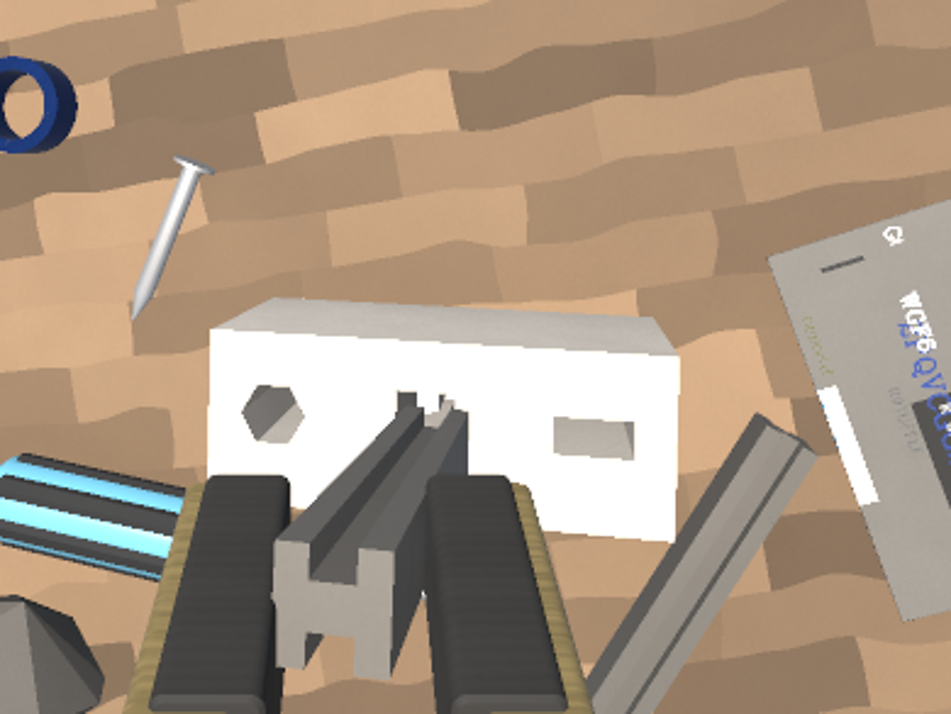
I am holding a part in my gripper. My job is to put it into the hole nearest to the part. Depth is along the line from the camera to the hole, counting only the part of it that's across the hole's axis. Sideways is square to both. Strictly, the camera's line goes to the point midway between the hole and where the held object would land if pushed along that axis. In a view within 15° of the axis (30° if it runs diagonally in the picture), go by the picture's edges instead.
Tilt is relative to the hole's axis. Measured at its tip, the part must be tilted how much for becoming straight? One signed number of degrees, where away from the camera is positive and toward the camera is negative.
-5°

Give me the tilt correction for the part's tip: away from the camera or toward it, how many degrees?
Toward the camera, 5°

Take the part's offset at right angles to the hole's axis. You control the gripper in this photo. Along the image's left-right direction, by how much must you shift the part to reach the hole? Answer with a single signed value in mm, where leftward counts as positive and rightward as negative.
+2.5 mm

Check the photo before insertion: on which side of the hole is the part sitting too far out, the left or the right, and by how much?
The right, 2.5 mm

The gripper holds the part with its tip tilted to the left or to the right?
The tip is tilted to the right.
